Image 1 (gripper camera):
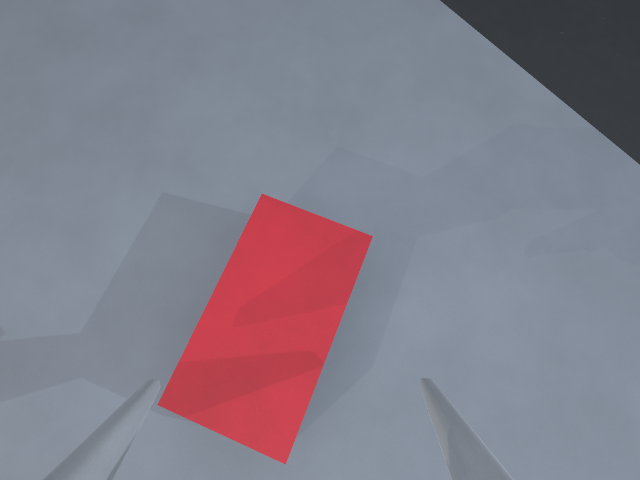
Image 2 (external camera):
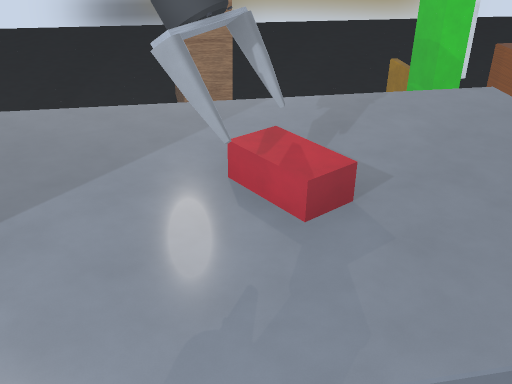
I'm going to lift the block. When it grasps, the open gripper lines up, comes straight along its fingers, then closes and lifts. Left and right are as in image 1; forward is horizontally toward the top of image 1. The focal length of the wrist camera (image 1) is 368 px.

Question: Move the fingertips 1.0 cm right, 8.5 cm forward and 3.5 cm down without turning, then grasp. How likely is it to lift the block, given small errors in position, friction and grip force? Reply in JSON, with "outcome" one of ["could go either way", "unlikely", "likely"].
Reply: {"outcome": "unlikely"}
